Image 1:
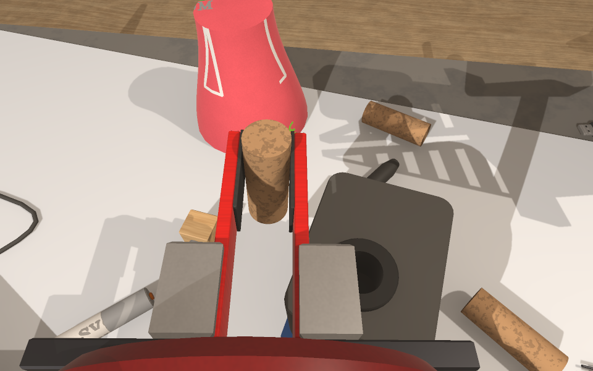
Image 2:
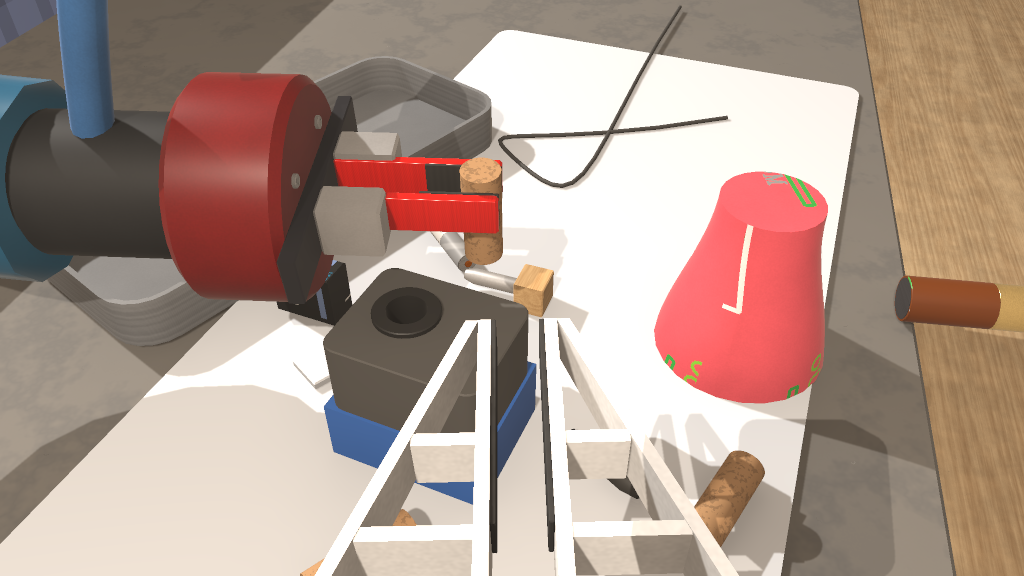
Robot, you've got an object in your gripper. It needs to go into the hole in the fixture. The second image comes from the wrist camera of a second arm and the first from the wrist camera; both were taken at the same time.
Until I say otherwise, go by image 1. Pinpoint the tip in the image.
(268, 206)
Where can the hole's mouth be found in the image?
(360, 271)
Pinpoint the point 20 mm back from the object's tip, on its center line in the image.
(267, 175)
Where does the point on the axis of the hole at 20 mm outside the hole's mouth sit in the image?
(367, 246)
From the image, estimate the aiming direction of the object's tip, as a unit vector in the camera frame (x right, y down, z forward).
[-0.04, 0.58, 0.82]
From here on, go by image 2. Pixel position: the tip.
(484, 251)
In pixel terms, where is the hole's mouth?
(406, 309)
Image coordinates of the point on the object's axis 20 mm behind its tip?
(482, 212)
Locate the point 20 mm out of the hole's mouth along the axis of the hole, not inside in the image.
(401, 266)
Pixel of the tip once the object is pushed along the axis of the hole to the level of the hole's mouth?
(484, 256)
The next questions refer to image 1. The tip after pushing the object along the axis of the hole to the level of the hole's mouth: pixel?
(268, 209)
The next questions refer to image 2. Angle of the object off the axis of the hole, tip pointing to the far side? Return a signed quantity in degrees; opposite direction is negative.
5
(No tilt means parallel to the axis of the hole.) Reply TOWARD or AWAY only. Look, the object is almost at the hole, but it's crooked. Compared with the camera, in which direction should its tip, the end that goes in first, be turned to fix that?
TOWARD
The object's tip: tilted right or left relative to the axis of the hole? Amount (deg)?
1° right
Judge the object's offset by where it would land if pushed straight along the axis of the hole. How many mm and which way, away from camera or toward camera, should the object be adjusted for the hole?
27.8 mm toward the camera.
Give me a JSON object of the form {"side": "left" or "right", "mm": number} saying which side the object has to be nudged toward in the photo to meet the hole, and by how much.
{"side": "left", "mm": 30.0}
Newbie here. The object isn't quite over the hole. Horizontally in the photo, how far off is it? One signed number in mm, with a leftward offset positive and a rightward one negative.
-30.0 mm
